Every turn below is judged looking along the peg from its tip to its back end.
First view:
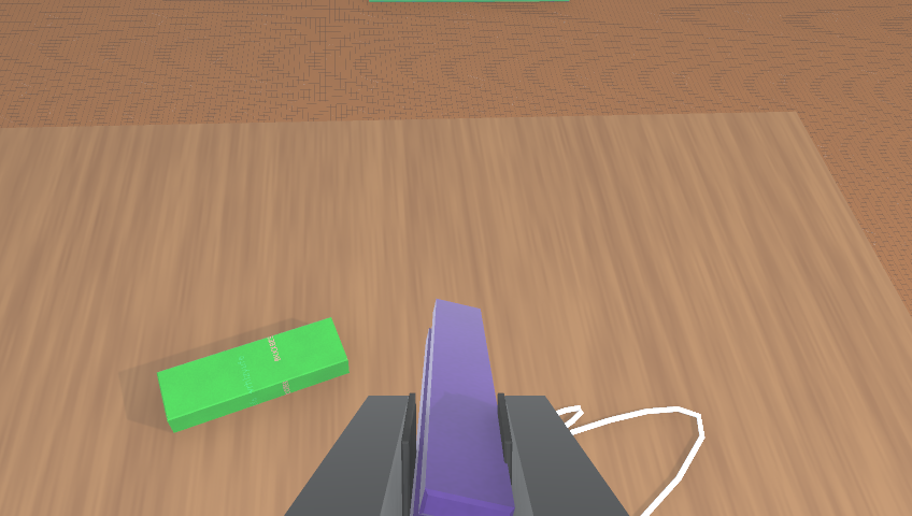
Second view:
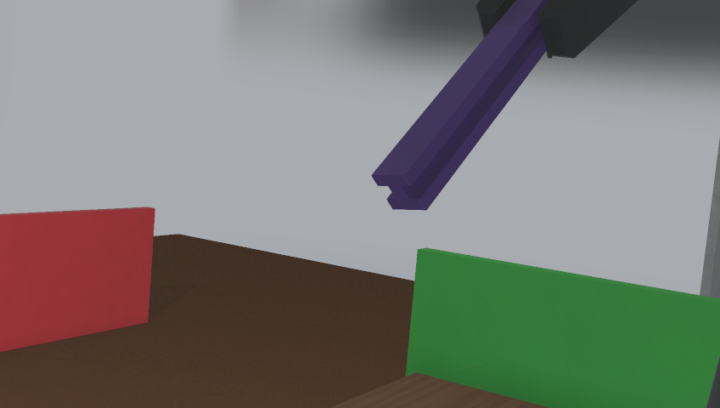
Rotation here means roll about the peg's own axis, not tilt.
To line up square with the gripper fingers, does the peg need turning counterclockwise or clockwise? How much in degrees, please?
clockwise, 13.7 degrees
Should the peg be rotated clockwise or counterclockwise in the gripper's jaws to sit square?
clockwise
